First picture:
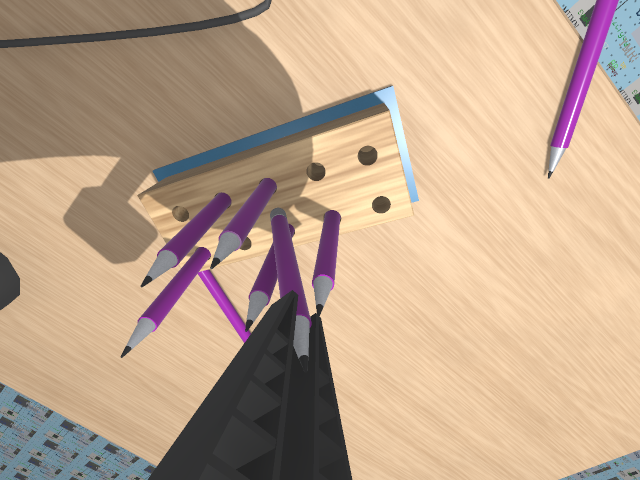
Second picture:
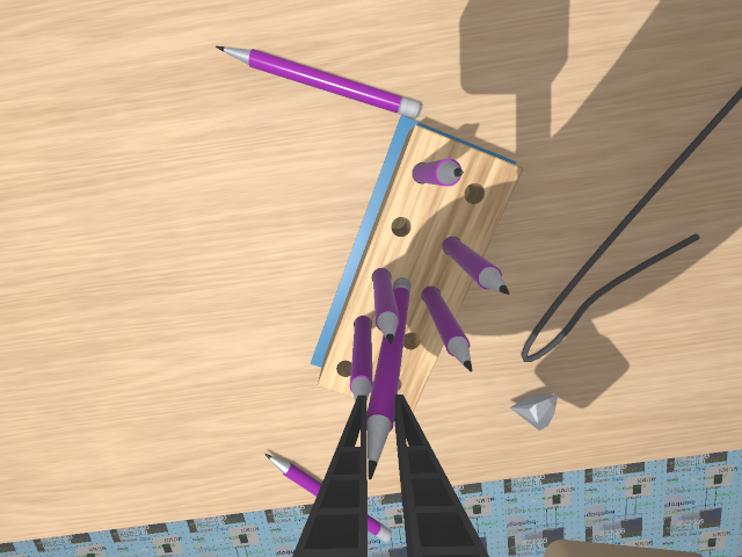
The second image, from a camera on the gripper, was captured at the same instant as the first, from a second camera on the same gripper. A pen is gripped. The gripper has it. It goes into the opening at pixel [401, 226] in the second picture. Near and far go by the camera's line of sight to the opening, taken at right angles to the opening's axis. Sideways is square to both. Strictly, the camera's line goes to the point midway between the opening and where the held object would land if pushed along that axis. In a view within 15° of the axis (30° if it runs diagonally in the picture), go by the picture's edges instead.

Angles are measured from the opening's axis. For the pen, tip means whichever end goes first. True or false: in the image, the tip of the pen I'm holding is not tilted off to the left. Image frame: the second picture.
True

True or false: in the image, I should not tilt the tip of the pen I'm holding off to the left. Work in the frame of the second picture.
False

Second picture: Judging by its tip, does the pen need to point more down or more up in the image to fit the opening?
down

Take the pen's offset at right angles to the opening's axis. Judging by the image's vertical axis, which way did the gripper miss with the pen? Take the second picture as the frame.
Down

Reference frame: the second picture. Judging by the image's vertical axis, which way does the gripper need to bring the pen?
Up

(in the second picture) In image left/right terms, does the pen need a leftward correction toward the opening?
Yes

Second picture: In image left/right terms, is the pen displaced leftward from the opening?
No
